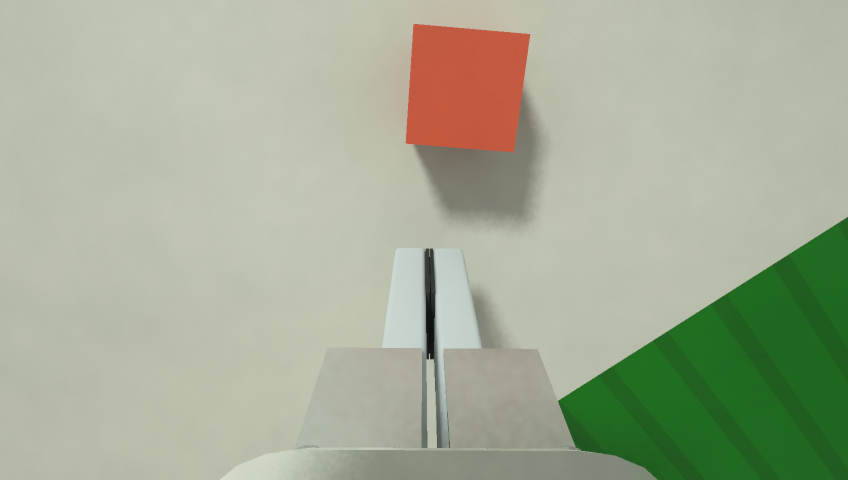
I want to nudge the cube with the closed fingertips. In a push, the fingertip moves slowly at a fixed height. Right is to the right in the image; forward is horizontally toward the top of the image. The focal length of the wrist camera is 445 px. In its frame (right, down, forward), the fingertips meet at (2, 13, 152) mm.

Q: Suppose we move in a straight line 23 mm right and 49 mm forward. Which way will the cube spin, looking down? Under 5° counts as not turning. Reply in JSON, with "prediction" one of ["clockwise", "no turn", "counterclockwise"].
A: {"prediction": "counterclockwise"}

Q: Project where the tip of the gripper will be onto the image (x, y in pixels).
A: (503, 131)

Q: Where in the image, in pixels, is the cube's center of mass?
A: (461, 91)

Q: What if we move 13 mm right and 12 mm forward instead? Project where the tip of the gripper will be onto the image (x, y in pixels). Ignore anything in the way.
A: (467, 244)

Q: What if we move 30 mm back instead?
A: (428, 354)
